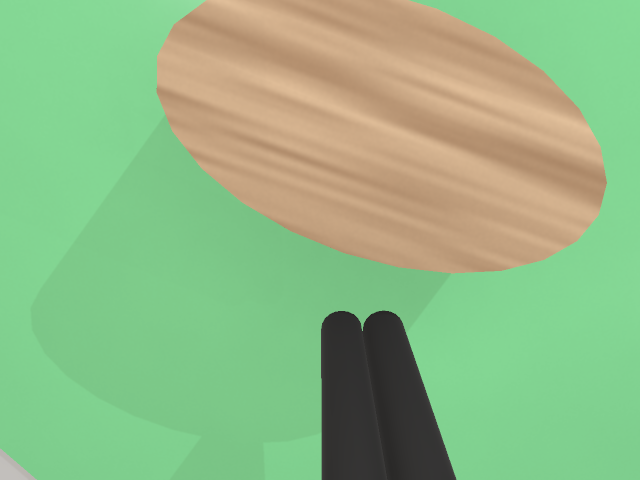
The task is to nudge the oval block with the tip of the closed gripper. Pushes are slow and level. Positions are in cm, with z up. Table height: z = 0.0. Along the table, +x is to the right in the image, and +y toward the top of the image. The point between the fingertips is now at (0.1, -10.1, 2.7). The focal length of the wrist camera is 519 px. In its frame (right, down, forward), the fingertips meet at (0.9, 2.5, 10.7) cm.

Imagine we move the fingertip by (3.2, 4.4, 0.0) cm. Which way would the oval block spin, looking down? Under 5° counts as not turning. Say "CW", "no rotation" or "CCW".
CCW

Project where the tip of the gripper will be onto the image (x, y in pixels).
(542, 146)
